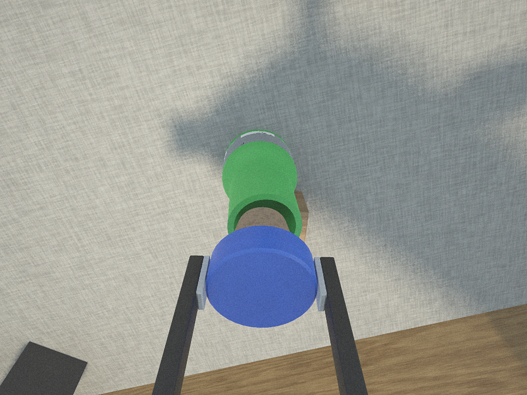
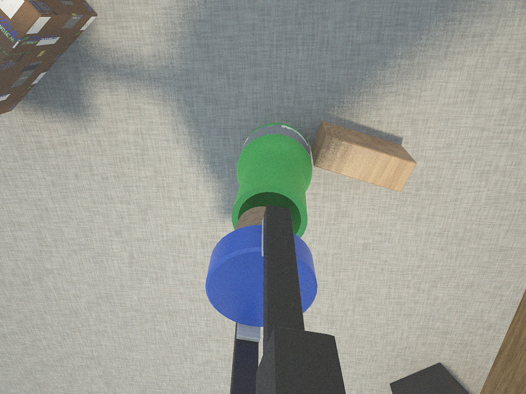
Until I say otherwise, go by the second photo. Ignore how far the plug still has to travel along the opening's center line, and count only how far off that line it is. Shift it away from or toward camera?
Toward
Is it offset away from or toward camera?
Away
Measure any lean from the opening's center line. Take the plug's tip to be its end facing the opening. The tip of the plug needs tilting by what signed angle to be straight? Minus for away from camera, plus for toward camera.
-4°
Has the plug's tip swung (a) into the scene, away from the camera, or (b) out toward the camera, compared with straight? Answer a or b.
b
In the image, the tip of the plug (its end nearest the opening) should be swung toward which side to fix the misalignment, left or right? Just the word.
right
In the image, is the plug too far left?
Yes
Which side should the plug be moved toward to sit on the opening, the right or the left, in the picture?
right
